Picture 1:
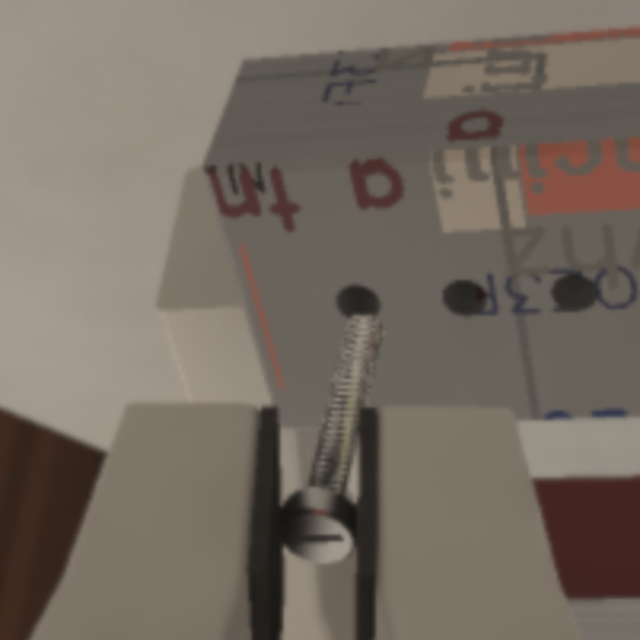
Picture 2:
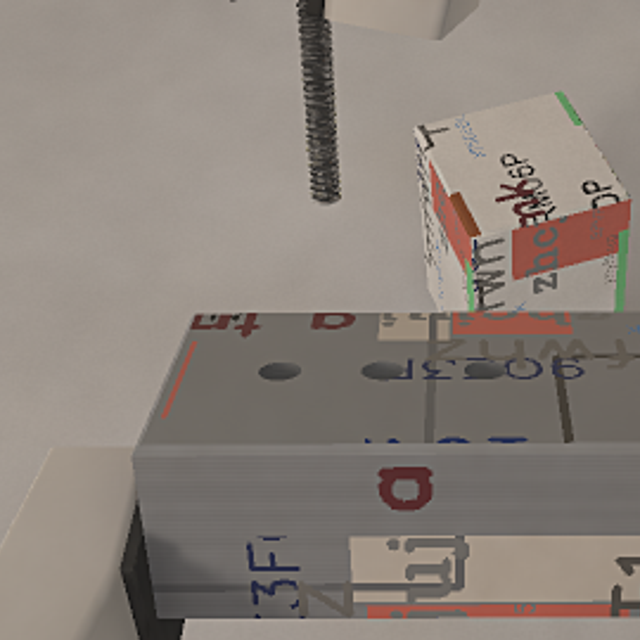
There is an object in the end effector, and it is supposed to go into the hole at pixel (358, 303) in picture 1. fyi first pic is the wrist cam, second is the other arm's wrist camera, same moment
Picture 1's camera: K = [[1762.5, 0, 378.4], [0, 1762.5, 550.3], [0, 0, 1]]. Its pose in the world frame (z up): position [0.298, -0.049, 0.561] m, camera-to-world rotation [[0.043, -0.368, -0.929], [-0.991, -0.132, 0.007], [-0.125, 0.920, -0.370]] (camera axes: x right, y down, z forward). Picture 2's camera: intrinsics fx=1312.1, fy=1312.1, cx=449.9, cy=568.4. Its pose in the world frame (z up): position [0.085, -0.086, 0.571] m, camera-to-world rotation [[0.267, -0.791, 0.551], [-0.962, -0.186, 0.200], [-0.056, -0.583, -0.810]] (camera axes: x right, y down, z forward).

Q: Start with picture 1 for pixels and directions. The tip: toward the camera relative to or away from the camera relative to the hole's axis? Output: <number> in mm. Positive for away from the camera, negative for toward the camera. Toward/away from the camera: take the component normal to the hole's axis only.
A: -9.0

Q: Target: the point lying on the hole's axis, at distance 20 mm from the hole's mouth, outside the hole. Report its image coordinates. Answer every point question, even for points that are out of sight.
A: (317, 460)

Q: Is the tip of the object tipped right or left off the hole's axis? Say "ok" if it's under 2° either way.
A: ok

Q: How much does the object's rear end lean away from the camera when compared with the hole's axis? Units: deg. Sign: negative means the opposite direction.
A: 2

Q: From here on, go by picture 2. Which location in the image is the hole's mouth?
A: (280, 371)

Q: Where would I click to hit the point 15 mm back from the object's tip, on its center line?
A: (314, 27)

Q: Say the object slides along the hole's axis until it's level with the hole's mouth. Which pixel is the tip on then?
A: (334, 336)

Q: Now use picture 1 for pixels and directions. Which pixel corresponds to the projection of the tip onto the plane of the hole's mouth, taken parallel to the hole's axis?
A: (390, 225)

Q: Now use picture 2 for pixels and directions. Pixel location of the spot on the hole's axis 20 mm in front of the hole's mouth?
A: (261, 153)

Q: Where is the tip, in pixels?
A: (325, 199)

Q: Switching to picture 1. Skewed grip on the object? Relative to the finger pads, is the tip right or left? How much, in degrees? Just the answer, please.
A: Right, 8°

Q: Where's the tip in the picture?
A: (365, 327)

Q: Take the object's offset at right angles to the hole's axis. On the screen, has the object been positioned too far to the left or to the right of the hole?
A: It has been positioned too far to the right.

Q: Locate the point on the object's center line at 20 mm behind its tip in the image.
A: (322, 513)
